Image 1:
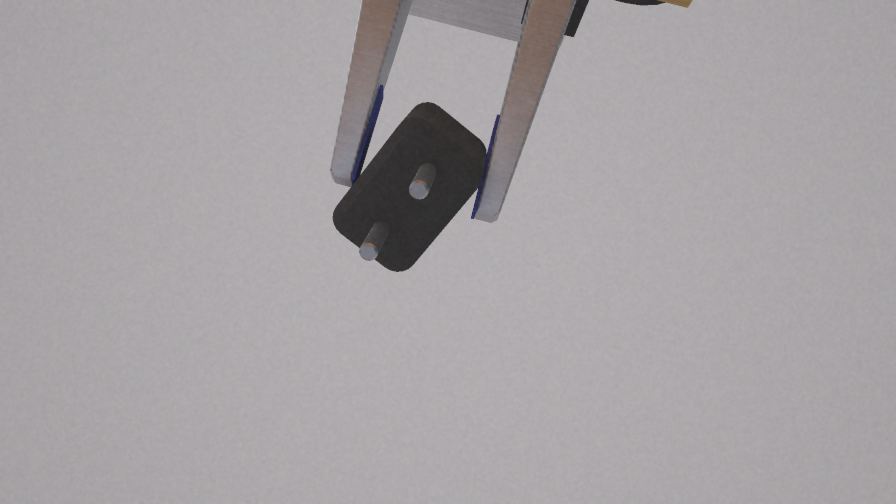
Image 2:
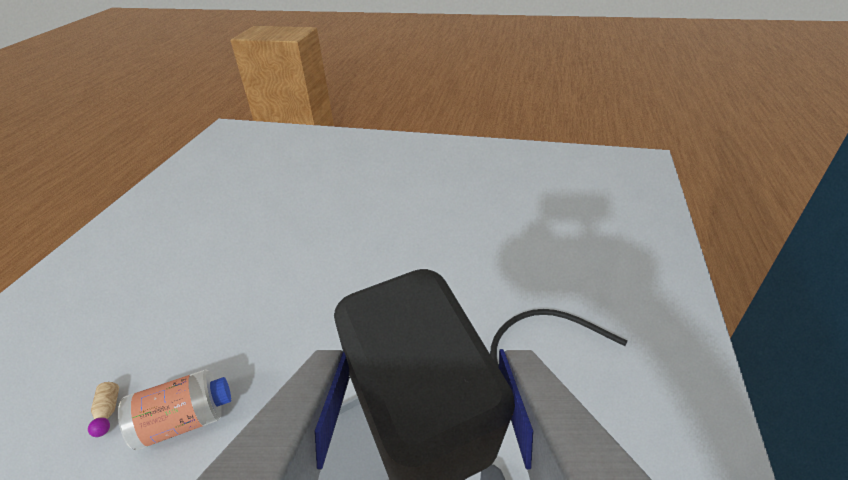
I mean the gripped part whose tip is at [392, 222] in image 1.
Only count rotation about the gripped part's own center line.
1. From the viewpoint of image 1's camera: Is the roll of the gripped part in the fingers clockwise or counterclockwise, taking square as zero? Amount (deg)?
25° clockwise
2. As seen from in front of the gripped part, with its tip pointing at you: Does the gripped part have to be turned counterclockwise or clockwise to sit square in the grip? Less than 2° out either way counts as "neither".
counterclockwise
